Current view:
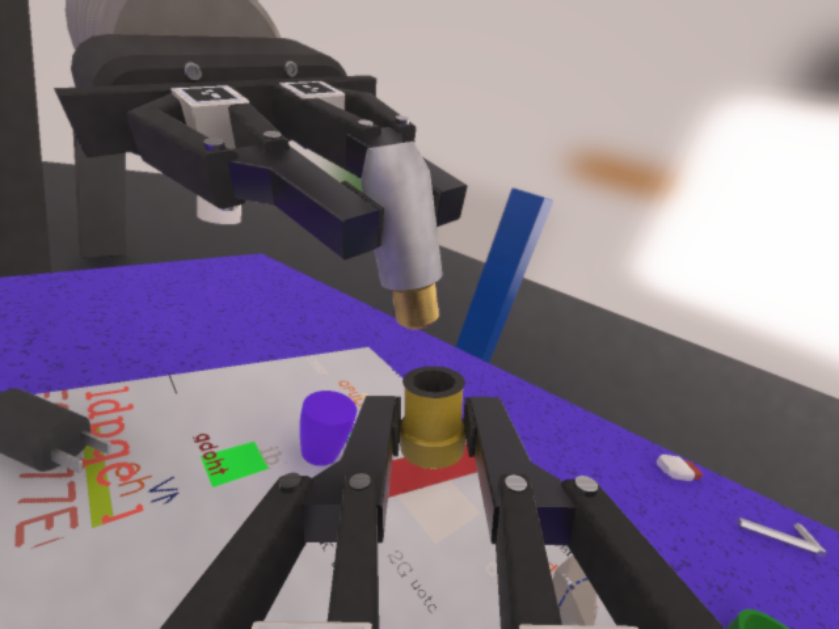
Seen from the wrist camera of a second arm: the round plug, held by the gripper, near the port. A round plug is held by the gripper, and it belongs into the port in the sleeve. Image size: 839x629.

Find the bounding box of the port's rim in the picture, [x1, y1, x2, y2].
[412, 370, 455, 392]

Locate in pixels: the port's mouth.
(433, 380)

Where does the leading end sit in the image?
(418, 322)

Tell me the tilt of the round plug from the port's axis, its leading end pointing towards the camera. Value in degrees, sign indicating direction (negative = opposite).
-6

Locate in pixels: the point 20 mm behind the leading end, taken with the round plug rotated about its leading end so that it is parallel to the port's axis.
(419, 254)

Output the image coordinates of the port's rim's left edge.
(412, 380)

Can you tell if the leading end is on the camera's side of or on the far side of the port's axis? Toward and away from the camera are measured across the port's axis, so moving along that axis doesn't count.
Far side

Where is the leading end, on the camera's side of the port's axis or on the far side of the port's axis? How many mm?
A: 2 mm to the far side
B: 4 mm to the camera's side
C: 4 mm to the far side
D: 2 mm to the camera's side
C

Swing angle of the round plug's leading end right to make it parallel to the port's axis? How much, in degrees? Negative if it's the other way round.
-8

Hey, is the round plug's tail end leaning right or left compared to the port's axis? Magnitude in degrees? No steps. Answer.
8 deg left

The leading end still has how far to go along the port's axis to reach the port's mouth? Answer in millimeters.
17 mm

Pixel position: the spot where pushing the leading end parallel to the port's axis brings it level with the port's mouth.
(418, 373)

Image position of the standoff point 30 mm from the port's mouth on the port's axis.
(436, 283)

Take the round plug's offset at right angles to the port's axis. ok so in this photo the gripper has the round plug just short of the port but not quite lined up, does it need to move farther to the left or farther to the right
farther to the right

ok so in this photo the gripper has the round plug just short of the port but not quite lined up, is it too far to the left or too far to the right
too far to the left

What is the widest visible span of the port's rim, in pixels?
43

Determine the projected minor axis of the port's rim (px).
22

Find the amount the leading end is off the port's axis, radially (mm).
6
